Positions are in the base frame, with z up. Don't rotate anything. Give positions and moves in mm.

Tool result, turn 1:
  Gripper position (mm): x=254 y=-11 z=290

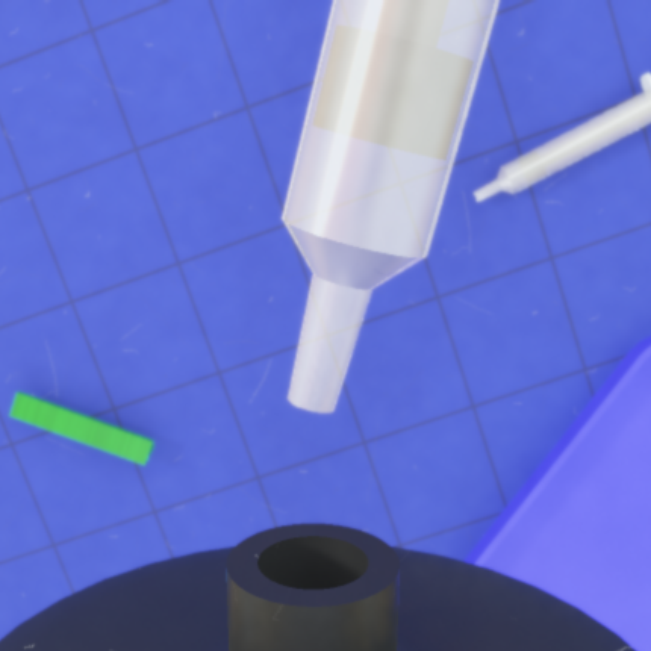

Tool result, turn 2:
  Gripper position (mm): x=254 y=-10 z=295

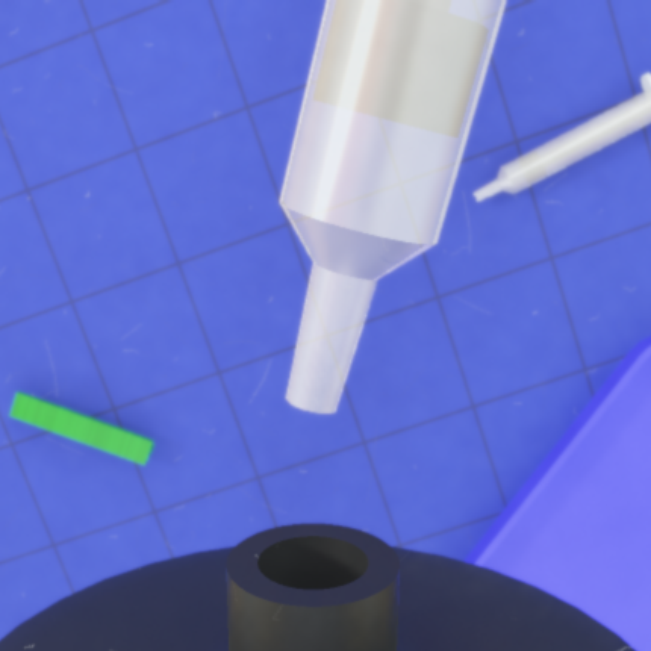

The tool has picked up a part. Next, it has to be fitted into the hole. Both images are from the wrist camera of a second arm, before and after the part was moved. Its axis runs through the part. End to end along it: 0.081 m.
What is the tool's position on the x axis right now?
254
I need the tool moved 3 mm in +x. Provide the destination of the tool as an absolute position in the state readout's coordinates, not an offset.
x=257 y=-10 z=295
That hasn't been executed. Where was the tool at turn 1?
x=254 y=-11 z=290
